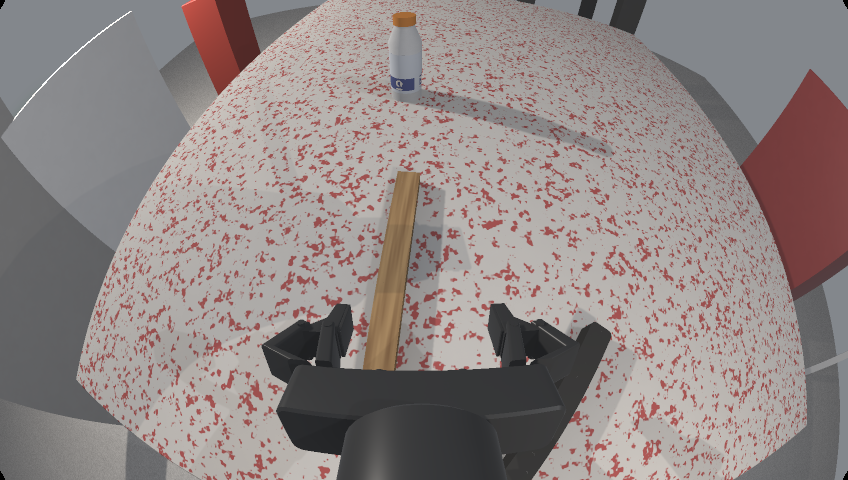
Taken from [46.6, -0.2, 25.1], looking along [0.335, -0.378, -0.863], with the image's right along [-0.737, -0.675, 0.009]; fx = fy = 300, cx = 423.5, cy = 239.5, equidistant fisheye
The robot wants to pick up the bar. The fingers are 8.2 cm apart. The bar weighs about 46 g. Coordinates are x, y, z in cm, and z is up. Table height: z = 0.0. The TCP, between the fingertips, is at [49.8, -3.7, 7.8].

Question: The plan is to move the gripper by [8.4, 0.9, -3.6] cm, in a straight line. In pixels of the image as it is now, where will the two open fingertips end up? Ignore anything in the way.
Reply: [288, 265] and [386, 266]

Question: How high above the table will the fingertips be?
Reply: 4.2 cm

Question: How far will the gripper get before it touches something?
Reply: All the way

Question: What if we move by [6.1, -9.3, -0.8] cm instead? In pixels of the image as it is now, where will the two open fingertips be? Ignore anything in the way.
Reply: [391, 183] and [493, 184]

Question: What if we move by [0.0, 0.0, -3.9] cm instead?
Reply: [363, 331] and [477, 330]
